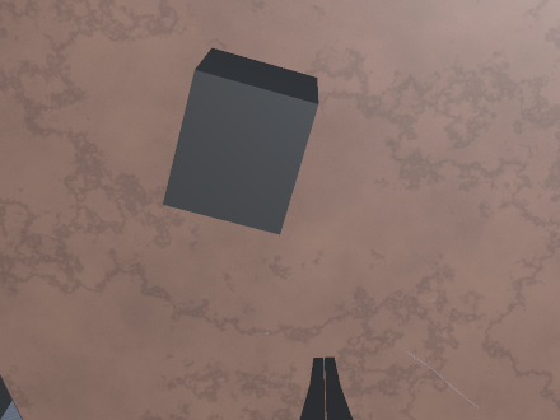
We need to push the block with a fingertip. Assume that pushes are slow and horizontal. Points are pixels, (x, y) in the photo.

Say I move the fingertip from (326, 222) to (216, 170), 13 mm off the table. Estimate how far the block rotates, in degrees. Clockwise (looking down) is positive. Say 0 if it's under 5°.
49
